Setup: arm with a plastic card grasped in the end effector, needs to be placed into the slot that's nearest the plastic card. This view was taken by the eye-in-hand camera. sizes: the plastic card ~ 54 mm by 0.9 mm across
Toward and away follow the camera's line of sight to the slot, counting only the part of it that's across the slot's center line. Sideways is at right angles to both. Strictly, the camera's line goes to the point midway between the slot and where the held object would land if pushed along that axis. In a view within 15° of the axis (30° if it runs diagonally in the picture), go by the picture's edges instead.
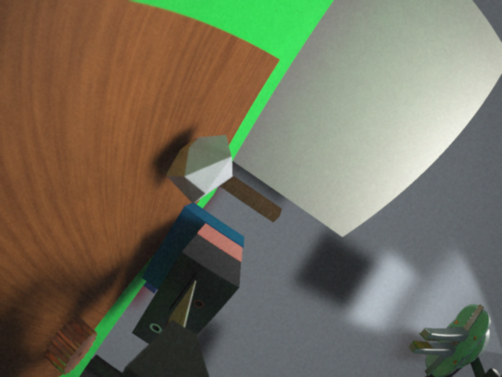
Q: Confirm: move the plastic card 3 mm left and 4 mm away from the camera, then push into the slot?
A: Not yet. That move goes the wrong way. Tilt the plastic card's rear end 5° left and 6° away from the camera, pivoting on its tip. Shift the plastic card 3 mm left and 4 mm towards the camera. Then slide it straight in.
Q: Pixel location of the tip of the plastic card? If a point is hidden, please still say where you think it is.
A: [180, 301]
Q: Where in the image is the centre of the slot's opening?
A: [181, 293]
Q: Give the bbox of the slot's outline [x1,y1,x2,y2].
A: [169, 273, 195, 309]
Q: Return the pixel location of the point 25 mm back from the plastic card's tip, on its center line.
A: [175, 317]
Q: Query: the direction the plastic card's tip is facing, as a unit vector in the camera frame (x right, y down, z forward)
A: [-0.14, 0.03, 0.99]
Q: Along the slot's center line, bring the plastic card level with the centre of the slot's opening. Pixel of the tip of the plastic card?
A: [183, 297]
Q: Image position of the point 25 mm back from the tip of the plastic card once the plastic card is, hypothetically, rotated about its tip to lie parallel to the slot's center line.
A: [172, 318]
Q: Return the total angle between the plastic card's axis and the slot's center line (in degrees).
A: 7°
